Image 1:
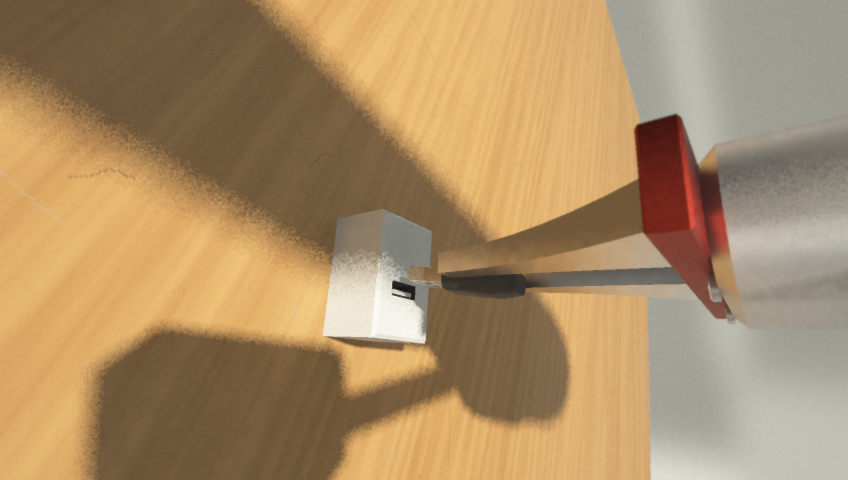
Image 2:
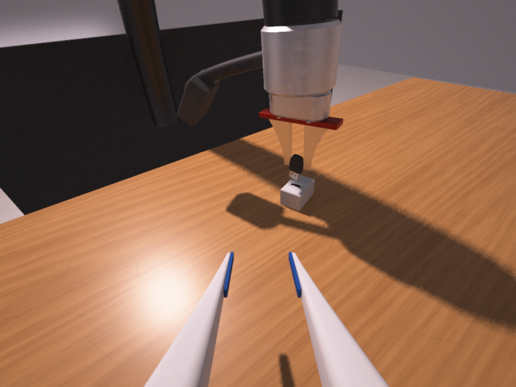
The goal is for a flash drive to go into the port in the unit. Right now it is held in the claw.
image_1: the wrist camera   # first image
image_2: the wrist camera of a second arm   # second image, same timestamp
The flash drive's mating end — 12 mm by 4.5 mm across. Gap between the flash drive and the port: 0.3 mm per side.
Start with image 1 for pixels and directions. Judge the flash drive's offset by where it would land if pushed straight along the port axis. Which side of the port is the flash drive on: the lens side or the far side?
the lens side
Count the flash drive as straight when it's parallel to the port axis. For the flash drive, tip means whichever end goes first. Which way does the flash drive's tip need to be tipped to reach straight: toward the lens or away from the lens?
Away from the lens, by 8.5°.
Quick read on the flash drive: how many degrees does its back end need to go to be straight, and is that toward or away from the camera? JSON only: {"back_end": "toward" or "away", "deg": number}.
{"back_end": "toward", "deg": 8.5}
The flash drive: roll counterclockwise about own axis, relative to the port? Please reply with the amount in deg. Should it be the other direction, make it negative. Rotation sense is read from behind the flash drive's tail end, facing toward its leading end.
-0.6
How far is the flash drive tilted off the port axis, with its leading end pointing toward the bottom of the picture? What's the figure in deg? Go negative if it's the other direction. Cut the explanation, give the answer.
-7.3
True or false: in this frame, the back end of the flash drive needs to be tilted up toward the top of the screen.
True
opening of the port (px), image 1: [404, 290]
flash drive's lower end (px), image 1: [417, 276]
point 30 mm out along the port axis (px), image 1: [482, 286]
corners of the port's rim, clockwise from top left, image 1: [392, 279], [415, 286], [414, 300], [391, 295]
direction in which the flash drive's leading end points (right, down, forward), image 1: [-0.88, -0.02, 0.47]
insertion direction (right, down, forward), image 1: [-0.80, 0.12, 0.59]
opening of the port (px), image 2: [295, 185]
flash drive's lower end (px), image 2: [293, 177]
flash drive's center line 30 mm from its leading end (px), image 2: [297, 158]
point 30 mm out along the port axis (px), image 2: [296, 165]
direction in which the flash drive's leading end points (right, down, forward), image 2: [-0.03, 0.66, 0.75]
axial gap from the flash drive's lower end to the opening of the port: 9.2 mm
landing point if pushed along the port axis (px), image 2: [293, 183]
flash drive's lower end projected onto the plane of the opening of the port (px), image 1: [395, 278]
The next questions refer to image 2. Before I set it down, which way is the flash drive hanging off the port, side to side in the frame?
Left
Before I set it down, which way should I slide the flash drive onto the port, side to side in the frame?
Right
